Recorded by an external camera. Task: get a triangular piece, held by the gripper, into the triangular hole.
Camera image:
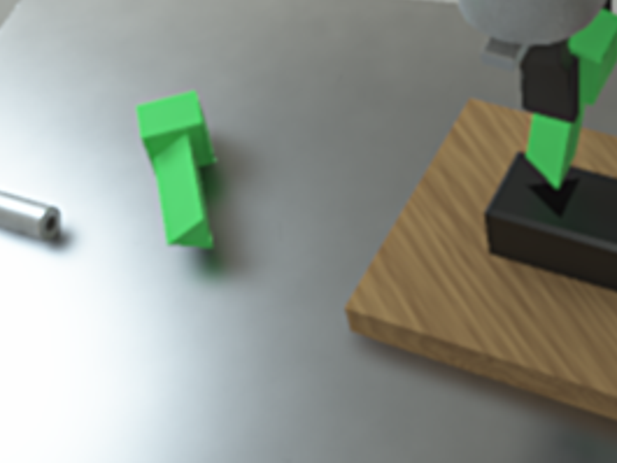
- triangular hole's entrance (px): [555, 193]
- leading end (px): [553, 166]
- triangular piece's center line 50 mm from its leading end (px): [569, 79]
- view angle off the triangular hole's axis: 40 degrees
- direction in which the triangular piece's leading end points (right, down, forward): [-0.12, 0.72, 0.68]
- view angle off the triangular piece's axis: 43 degrees
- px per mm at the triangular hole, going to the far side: 1.9
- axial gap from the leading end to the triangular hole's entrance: 10.3 mm
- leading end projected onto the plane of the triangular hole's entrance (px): [554, 182]
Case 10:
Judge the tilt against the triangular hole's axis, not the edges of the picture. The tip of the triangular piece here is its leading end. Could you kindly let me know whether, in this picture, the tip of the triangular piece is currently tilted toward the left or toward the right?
The tip is tilted toward the left.
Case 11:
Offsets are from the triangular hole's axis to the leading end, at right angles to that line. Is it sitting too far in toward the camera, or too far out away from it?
Too far out away from it
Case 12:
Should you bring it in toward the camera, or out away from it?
In toward the camera
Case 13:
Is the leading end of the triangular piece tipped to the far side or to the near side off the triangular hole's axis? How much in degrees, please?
near side, 1 degree
